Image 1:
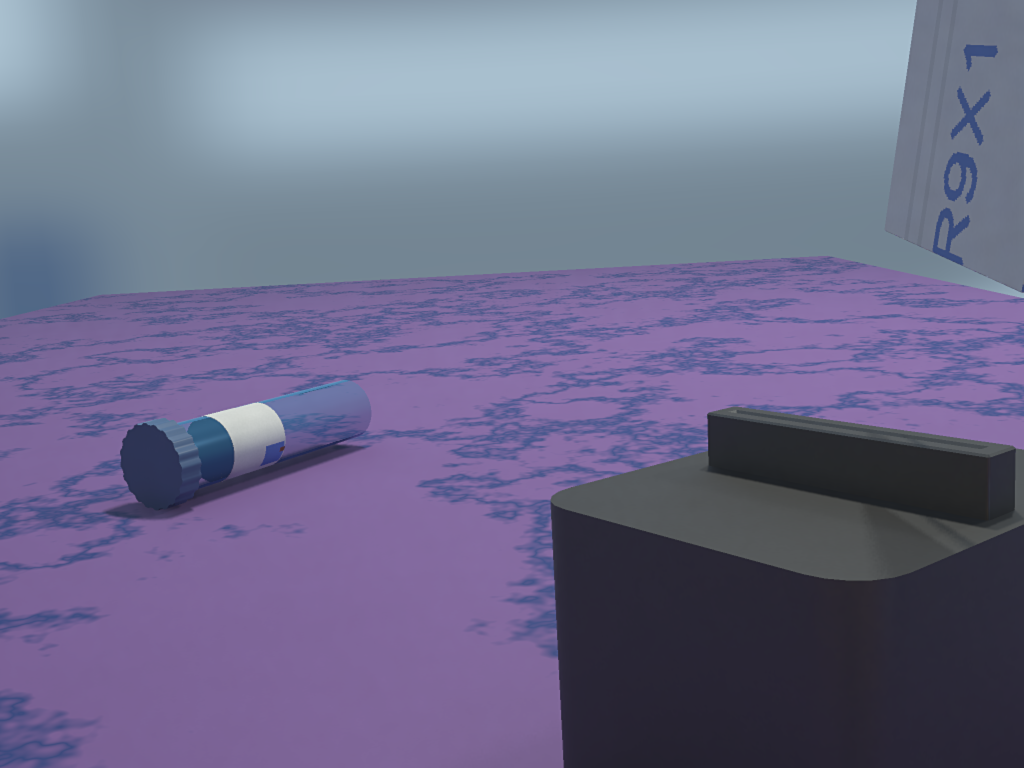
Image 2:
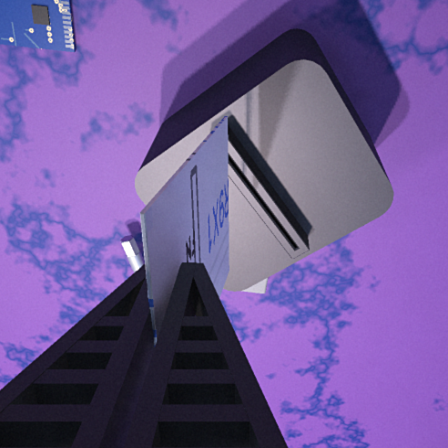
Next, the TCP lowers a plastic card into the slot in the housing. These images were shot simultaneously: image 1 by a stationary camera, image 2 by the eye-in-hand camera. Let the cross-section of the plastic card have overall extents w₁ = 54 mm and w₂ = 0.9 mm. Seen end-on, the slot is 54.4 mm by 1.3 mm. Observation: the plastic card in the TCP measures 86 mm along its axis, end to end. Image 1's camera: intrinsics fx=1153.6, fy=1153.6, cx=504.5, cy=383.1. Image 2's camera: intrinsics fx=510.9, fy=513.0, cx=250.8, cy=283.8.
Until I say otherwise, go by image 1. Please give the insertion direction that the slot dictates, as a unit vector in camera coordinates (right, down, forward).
[0.05, 0.98, 0.16]
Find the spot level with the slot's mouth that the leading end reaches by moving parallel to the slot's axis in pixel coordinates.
[944, 443]
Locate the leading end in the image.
[946, 258]
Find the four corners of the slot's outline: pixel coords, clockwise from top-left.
[736, 412], [740, 411], [977, 445], [973, 447]
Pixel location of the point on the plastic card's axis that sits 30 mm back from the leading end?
[975, 75]
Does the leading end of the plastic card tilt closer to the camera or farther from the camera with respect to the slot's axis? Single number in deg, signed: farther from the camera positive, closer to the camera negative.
6
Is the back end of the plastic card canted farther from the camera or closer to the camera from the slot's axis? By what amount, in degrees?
closer, 6°
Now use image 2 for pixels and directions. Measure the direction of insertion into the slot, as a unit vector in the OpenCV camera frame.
[0.03, -0.60, 0.80]
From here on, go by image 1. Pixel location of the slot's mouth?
[846, 427]
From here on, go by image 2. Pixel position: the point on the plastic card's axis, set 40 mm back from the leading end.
[203, 247]
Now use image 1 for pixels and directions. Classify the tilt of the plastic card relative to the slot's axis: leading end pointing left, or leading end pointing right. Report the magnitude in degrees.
left, 8°
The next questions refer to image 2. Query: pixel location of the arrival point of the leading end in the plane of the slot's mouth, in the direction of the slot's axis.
[232, 160]
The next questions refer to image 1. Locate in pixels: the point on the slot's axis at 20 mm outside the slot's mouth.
[845, 322]
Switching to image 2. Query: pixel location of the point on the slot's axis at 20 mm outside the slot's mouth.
[260, 226]
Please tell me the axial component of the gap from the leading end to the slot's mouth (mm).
32 mm
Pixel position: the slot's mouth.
[261, 201]
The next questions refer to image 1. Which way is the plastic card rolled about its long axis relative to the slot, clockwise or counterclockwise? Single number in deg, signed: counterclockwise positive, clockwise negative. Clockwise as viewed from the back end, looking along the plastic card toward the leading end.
-35
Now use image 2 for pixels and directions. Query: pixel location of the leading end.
[227, 198]
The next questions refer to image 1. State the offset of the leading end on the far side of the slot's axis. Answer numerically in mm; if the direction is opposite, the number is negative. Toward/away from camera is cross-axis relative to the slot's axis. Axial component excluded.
-12
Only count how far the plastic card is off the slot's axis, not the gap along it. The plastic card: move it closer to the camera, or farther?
Farther
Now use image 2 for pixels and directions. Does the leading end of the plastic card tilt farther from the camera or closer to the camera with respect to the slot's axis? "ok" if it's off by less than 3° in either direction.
farther
